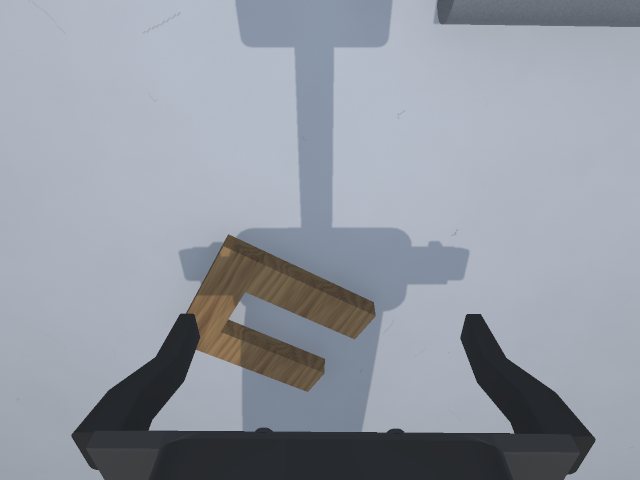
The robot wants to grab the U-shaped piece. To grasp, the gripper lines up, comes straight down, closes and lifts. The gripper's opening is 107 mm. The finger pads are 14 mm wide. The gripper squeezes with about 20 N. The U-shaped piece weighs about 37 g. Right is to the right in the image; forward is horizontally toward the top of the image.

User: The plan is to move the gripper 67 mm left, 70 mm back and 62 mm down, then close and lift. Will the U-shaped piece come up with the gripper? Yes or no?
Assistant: Yes
